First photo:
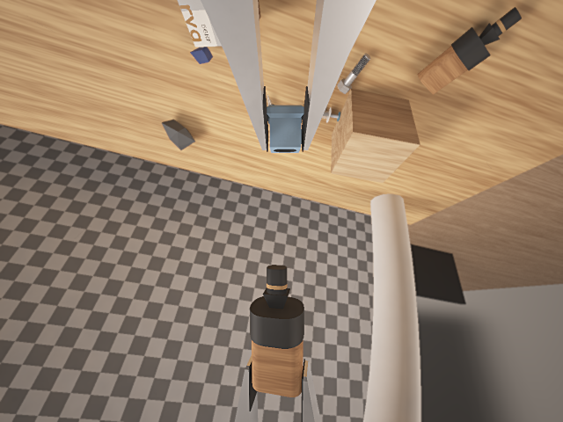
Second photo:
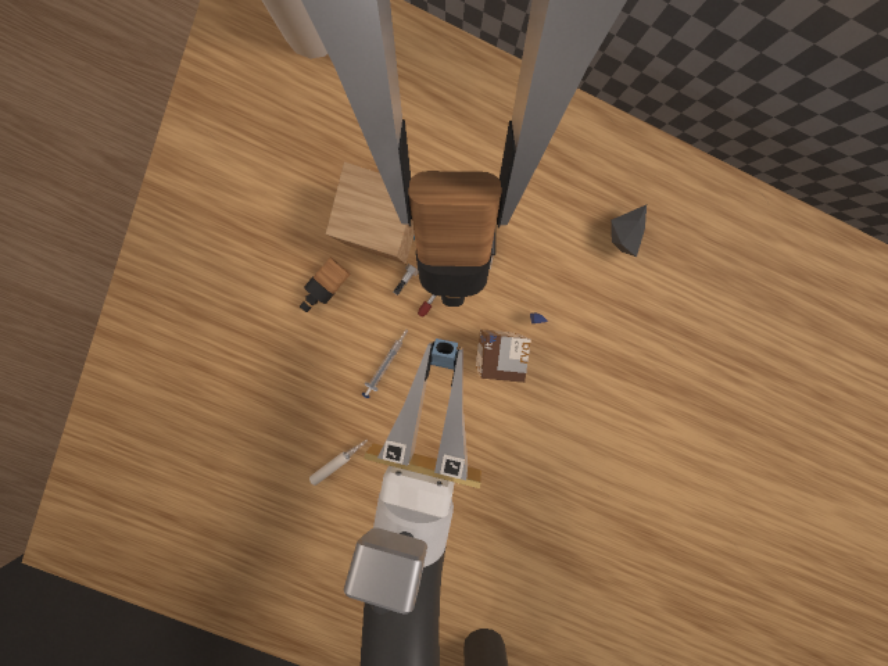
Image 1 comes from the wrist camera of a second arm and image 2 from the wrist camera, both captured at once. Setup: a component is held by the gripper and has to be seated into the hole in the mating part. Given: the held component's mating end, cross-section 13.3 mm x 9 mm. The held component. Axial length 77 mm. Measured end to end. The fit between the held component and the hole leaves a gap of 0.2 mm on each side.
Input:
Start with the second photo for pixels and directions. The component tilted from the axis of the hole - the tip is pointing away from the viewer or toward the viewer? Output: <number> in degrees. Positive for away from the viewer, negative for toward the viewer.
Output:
1.1
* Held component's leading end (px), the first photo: (276, 267)
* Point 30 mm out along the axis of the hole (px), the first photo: (285, 200)
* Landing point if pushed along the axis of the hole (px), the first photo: (276, 150)
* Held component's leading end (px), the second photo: (453, 300)
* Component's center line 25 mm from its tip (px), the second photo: (453, 274)
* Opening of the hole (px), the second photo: (444, 348)
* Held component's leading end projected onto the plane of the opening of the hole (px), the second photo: (451, 349)
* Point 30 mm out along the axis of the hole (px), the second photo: (444, 330)
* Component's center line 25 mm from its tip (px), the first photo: (277, 305)
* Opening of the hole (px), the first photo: (285, 150)
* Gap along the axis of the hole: 7.3 cm
